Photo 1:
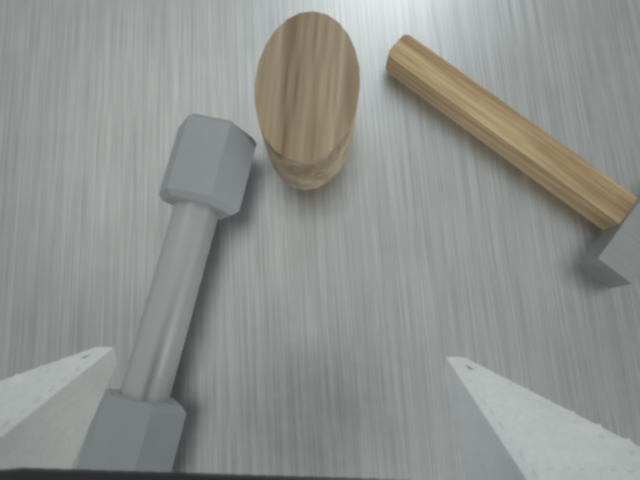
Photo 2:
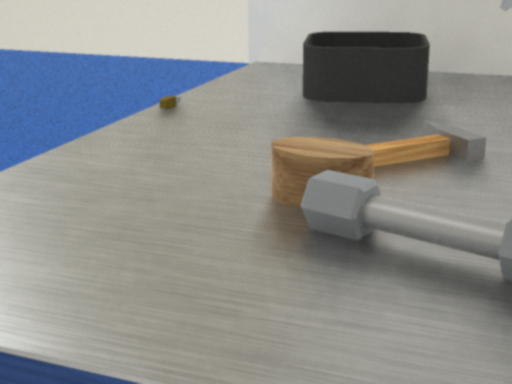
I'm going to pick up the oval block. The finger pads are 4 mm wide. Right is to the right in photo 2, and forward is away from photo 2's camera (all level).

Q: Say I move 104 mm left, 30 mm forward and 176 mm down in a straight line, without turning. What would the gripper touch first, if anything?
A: The dumbbell
